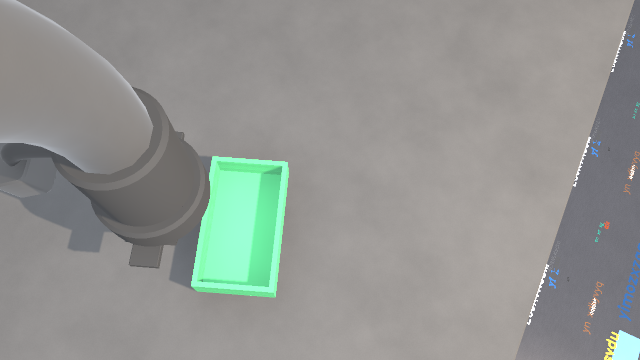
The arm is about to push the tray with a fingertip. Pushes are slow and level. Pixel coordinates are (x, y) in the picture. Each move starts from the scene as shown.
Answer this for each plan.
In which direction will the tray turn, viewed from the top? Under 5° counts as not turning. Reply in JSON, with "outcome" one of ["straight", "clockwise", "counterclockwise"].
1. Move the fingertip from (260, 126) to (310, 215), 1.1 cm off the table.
{"outcome": "clockwise"}
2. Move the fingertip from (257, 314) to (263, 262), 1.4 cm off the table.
{"outcome": "counterclockwise"}
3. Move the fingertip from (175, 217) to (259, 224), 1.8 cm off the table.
{"outcome": "straight"}
